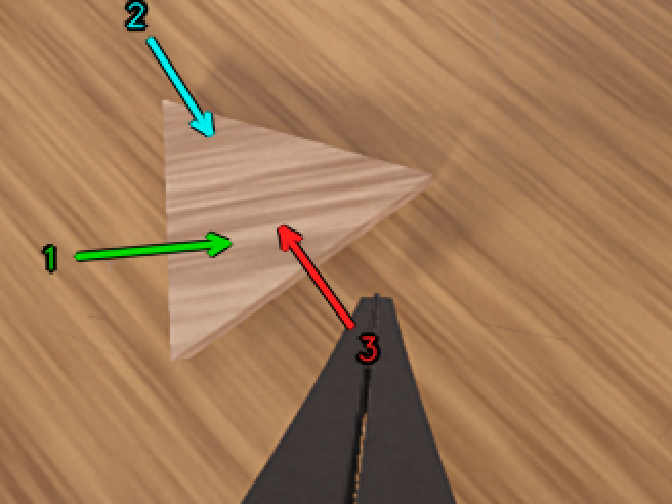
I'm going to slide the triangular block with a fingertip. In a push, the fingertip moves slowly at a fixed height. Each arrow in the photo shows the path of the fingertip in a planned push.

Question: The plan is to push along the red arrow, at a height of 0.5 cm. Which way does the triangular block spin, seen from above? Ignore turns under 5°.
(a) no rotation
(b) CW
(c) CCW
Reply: a
